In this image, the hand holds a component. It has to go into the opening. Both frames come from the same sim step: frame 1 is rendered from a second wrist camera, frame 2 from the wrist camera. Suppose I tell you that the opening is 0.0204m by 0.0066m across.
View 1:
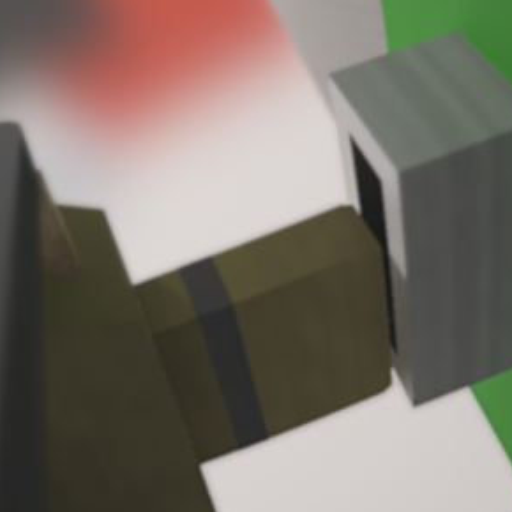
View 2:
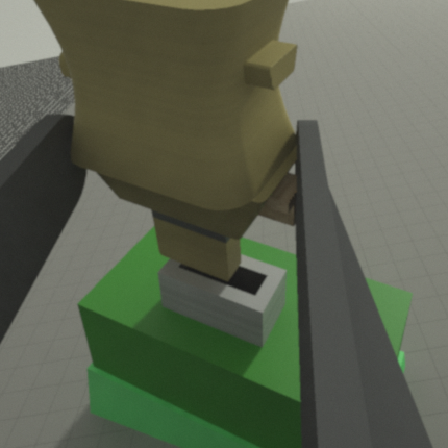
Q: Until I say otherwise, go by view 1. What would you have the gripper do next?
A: Tilt the component's rear end 2° toward the top of the picture, pivoting on its tip. Move the component 4 mm toward the top of the picture and 5 mm toward the viewer. Then guide it straight in.
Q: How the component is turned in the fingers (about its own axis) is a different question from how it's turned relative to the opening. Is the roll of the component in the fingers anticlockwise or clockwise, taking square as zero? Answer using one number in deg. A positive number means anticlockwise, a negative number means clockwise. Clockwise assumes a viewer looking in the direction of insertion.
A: -25
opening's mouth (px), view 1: [376, 251]
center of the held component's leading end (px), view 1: [375, 300]
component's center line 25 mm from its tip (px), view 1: [103, 404]
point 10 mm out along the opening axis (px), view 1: [261, 292]
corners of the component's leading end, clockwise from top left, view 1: [353, 205], [381, 247], [393, 384], [369, 343]
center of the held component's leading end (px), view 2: [200, 260]
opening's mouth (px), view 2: [222, 271]
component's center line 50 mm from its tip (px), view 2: [176, 72]
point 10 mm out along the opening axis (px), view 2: [221, 239]
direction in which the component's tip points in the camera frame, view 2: [0.01, 0.85, 0.52]
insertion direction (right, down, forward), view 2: [-0.02, 0.87, 0.49]
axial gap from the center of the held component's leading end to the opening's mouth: 0 mm
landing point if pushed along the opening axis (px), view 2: [200, 261]
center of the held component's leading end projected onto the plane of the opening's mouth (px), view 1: [379, 299]
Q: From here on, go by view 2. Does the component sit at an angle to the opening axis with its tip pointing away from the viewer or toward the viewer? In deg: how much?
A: away, 2°
